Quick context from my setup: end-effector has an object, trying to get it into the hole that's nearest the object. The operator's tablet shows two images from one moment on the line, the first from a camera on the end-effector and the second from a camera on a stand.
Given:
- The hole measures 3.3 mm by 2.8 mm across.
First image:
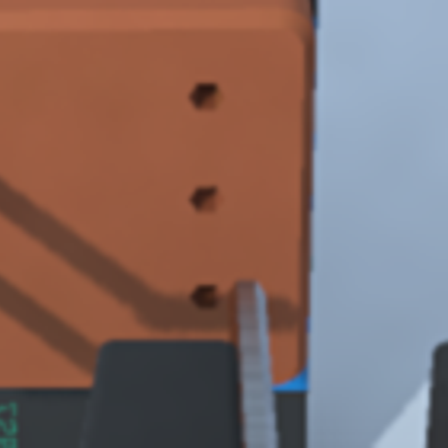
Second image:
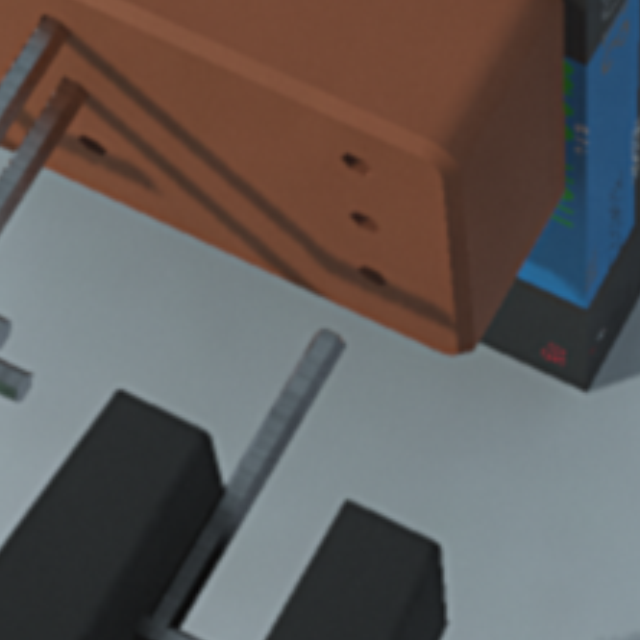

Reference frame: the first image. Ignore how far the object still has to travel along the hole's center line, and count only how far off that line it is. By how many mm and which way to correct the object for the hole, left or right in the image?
3 mm left

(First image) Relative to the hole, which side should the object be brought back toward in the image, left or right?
Left

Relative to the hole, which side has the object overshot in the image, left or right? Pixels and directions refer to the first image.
Right
